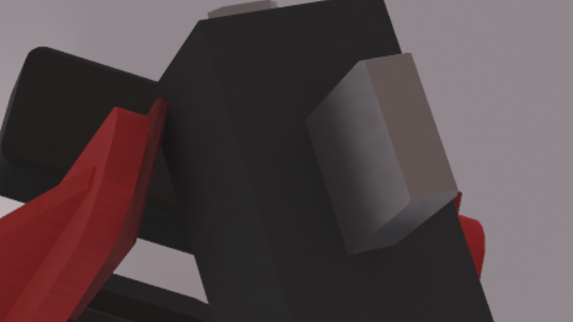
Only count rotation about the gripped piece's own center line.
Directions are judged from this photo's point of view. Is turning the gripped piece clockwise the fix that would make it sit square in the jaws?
Yes
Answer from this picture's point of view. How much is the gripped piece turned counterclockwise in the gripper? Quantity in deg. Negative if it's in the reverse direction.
30
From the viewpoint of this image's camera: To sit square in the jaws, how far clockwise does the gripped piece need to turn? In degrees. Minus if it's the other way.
30
